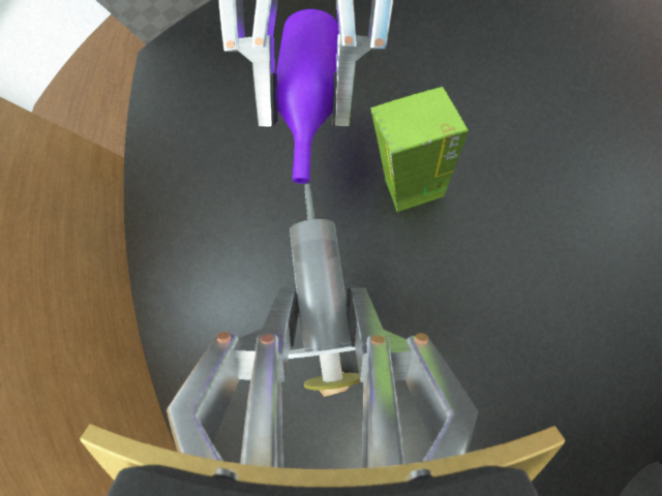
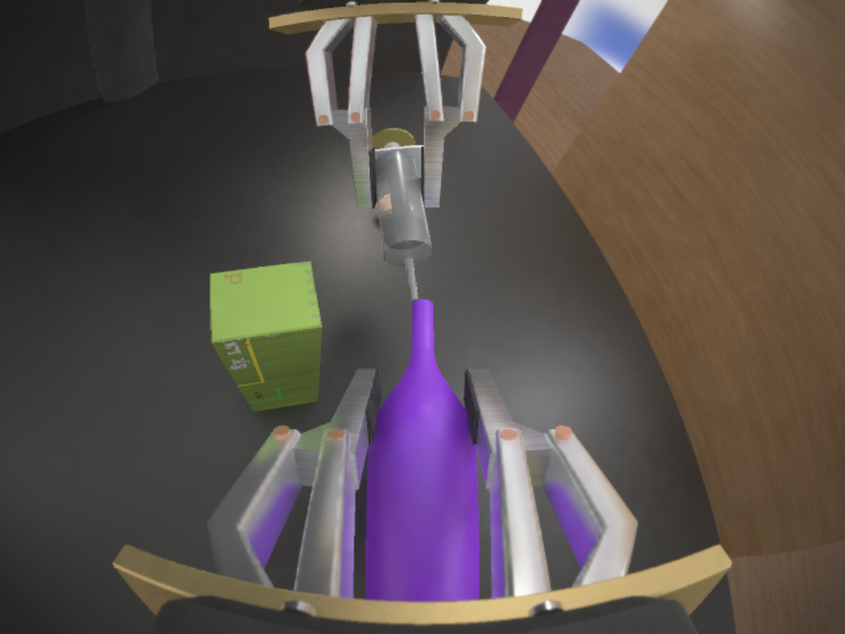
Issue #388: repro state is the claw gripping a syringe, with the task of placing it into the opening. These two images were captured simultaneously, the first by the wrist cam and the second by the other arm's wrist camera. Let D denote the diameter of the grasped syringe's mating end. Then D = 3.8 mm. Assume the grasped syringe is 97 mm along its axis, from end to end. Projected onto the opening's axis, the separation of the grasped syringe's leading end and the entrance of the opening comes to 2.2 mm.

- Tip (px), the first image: [307, 185]
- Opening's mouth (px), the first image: [301, 180]
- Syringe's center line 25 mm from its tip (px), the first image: [312, 231]
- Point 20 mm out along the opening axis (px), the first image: [299, 218]
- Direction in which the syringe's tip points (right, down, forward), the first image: [-0.14, -0.96, 0.25]
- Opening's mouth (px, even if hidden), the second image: [422, 304]
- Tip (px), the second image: [415, 300]
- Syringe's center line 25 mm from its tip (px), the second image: [407, 250]
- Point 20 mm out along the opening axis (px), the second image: [422, 266]
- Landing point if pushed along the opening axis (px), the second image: [415, 305]
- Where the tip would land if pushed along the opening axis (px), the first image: [307, 181]
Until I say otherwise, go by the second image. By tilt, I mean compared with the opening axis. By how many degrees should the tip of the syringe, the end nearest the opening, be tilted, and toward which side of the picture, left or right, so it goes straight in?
8° to the left
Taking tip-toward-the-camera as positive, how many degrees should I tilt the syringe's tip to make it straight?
7 degrees
